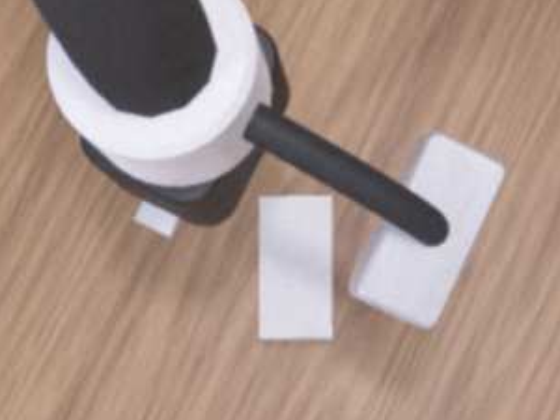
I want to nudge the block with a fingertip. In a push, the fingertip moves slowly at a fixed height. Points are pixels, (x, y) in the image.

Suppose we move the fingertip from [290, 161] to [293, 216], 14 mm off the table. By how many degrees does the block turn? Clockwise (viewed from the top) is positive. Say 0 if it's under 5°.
0

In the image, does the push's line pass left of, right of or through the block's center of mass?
Through it

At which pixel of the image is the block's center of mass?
[297, 269]
